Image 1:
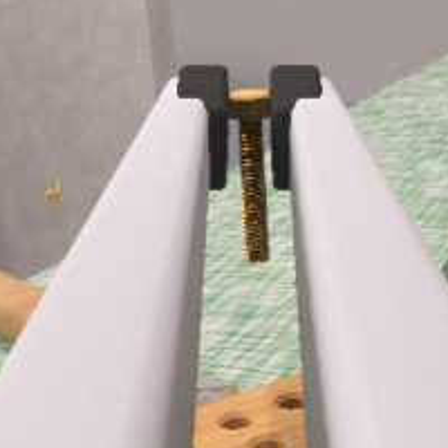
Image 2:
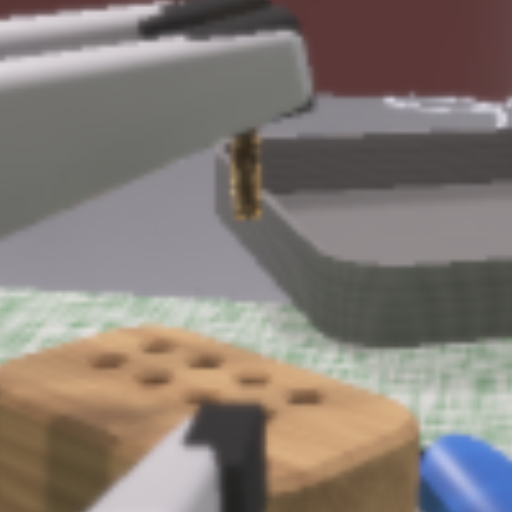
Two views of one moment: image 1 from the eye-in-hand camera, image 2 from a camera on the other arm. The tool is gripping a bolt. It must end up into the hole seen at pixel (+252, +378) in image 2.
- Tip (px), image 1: (257, 260)
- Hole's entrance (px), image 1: (236, 419)
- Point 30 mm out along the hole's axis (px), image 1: (218, 231)
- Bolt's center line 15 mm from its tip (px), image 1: (252, 162)
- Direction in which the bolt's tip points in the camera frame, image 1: [0.05, 0.99, 0.16]
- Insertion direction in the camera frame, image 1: [0.09, 0.99, 0.13]
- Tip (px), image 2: (247, 217)
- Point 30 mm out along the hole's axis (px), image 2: (249, 175)
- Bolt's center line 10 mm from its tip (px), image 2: (244, 144)
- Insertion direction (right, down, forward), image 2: [-0.04, 0.93, 0.37]
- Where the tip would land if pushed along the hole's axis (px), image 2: (251, 393)
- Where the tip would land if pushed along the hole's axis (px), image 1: (272, 421)

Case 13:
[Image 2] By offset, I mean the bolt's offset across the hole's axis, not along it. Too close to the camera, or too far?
Too close.

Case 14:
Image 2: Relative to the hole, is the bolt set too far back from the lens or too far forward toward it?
Too far forward toward the lens, 5.7 mm.

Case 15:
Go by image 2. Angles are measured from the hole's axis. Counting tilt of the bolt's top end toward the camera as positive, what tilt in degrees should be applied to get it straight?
-3°
